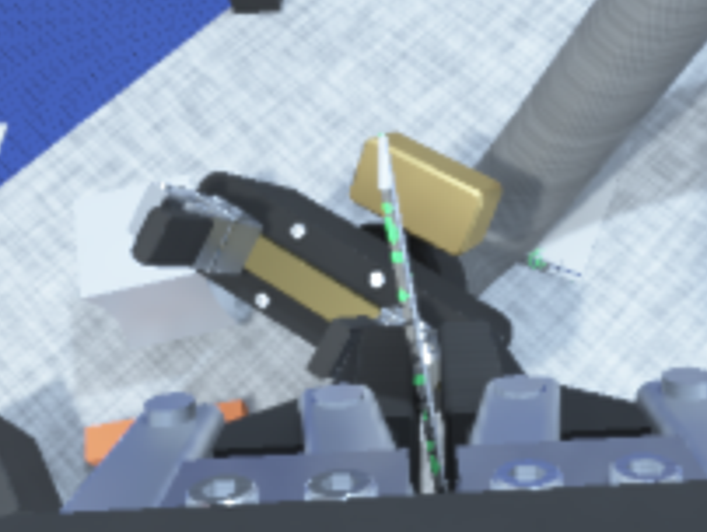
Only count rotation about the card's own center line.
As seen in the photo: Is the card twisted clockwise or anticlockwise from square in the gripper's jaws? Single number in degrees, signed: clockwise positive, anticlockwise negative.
-7
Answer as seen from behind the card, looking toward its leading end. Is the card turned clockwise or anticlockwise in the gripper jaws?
Anticlockwise
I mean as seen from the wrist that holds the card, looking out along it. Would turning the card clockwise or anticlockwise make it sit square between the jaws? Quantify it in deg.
Clockwise, 7°
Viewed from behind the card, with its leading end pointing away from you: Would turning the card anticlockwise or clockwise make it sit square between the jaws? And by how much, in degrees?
Clockwise, 7°
